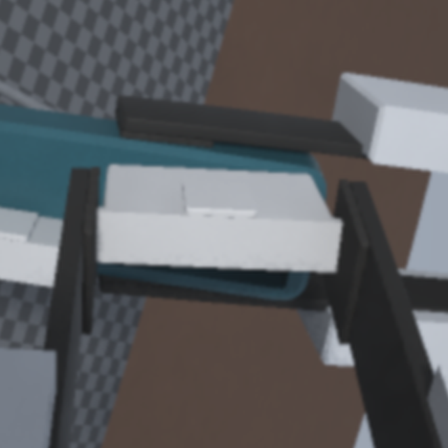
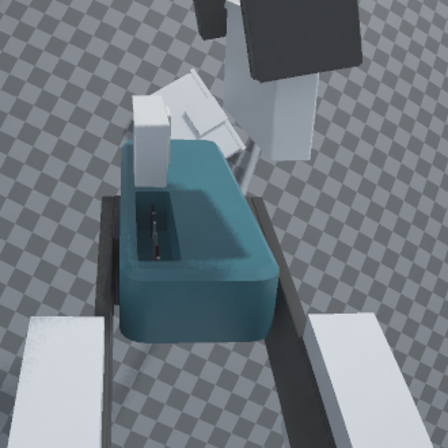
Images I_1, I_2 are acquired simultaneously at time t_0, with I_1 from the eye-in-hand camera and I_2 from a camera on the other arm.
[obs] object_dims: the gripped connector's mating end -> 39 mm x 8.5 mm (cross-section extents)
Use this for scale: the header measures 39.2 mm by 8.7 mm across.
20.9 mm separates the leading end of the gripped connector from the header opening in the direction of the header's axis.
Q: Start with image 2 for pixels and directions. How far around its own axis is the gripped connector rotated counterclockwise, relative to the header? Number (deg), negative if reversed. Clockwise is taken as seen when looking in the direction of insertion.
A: 5
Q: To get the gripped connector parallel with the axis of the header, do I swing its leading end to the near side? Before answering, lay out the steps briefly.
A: Leading end at (261, 130)
10 mm back along its center line: (264, 86)
If it were straight, that would be at (264, 85)
The difference has a component of 0.5 px to the near side
At about 0.9 px/mm, that's 0.5 / 0.9 = 0.6 mm
Its rear end leans asin(0.6 / 10) = 3° that way, so its leading end points to the far side
Answer: yes
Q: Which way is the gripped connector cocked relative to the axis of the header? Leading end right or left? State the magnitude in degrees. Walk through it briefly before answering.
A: Leading end at (261, 130)
10 mm back along its center line: (264, 86)
If it were straight, that would be at (264, 85)
The difference has a component of 0.3 px right
At about 4.61 px/mm, that's 0.3 / 4.61 = 0.1 mm
Its rear end leans asin(0.1 / 10) = 1° that way, so its leading end points left
Answer: 1° left
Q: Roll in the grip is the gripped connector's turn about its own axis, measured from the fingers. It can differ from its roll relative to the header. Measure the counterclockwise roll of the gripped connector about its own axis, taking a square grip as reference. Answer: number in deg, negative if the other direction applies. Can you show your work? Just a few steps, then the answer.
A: Across its leading end, its midline runs from (243, 130) to (279, 130)
Square in the fingers, that would run from (243, 130) to (279, 130)
So it's rolled about 0°
Answer: 0
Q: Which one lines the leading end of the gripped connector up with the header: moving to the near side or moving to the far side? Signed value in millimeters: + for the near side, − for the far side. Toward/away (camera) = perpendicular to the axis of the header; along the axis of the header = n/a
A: 5.7
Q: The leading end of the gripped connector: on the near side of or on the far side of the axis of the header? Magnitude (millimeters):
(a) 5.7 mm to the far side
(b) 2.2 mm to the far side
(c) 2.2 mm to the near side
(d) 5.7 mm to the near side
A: a
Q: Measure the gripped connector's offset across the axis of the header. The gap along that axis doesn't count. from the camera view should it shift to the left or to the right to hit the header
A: to the left
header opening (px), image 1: (202, 259)
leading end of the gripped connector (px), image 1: (209, 190)
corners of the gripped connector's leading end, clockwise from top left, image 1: (108, 164), (311, 174), (307, 215), (106, 206)
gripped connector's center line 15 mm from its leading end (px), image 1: (214, 217)
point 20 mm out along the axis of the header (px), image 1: (202, 297)
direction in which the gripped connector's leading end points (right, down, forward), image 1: [0.01, -0.36, 0.93]
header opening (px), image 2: (155, 222)
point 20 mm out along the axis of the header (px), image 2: (157, 135)
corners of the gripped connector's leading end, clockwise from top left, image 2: (222, 106), (254, 106), (311, 161), (269, 161)
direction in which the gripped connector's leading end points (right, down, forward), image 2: [0.00, 0.88, 0.47]
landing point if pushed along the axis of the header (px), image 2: (254, 218)
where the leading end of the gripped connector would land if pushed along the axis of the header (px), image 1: (208, 158)
